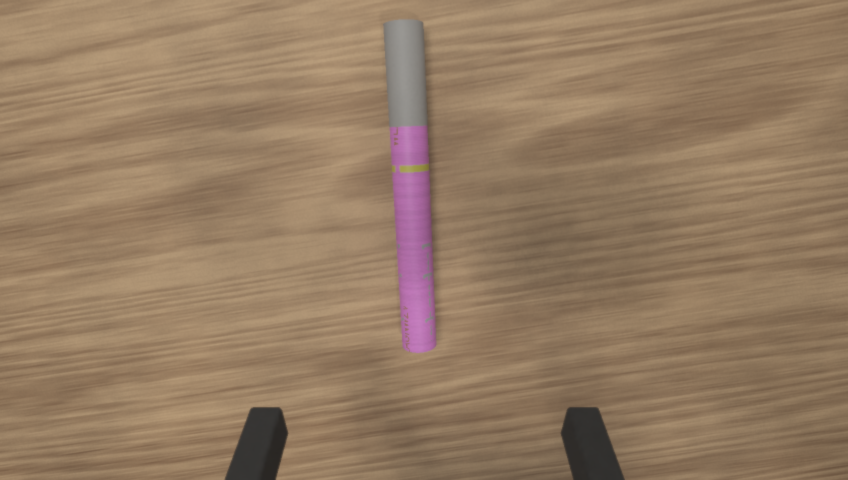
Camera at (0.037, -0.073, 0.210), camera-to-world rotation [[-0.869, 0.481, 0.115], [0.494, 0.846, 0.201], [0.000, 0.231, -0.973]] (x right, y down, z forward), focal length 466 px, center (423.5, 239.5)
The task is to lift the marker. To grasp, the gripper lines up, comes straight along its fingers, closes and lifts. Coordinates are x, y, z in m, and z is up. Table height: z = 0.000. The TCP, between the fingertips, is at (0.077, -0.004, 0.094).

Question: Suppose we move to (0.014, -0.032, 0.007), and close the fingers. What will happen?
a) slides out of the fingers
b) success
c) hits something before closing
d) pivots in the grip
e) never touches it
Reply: c

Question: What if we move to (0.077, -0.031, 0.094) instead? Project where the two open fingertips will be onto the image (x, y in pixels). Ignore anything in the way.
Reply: (230, 343) and (519, 343)

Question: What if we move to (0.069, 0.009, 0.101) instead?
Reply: (327, 461) and (615, 461)

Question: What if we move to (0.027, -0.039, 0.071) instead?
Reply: (379, 212) and (638, 212)
